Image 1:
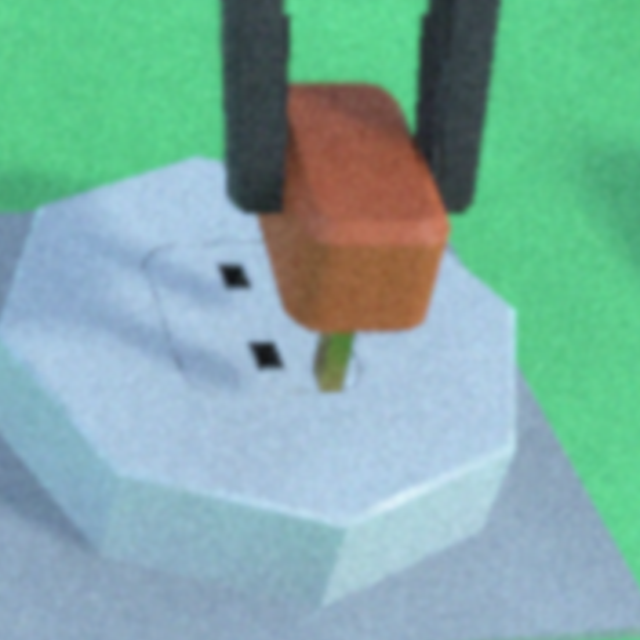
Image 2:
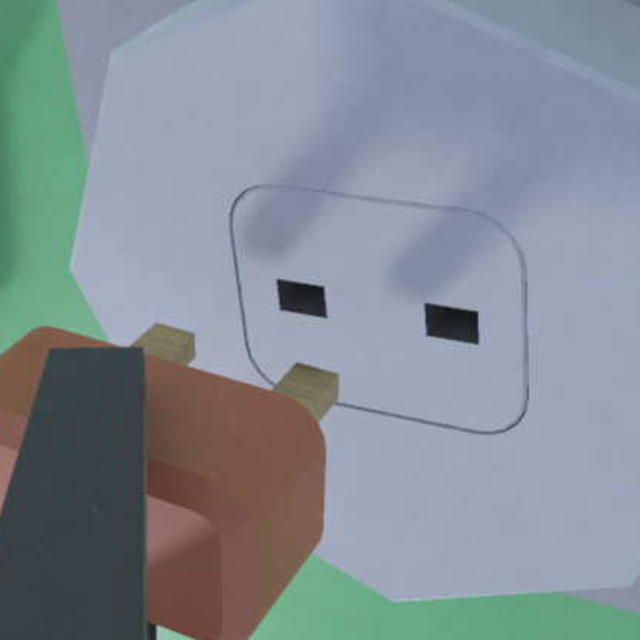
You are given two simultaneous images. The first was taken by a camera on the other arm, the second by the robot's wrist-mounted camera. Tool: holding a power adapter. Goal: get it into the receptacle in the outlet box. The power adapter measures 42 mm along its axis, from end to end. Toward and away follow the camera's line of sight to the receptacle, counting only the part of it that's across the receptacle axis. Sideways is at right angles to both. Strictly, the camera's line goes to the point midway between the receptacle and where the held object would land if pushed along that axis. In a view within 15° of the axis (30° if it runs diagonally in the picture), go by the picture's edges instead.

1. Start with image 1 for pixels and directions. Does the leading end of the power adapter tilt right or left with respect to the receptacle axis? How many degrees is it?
right, 3 degrees

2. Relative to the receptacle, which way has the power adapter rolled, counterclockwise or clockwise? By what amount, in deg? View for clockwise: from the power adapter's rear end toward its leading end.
clockwise, 6 degrees

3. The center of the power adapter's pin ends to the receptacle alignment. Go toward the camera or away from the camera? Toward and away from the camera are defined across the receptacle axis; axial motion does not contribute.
away

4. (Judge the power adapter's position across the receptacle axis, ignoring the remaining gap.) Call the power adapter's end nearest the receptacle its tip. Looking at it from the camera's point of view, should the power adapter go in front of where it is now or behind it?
behind

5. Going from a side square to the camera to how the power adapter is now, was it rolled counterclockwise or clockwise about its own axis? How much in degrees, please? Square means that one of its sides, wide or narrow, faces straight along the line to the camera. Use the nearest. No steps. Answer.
counterclockwise, 19 degrees
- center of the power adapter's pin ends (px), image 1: (313, 339)
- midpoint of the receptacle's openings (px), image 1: (249, 314)
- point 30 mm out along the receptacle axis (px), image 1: (281, 187)
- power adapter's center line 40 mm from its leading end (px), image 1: (353, 157)
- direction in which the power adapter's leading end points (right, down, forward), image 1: [-0.05, 0.77, 0.64]
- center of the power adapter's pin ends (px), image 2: (246, 357)
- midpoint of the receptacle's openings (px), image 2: (374, 310)
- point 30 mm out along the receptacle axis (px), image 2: (271, 435)
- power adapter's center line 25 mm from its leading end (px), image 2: (152, 455)
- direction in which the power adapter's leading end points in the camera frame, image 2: [0.47, -0.45, 0.76]
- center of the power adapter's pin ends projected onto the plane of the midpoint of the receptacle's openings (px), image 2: (274, 328)
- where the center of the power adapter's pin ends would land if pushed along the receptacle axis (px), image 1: (304, 372)
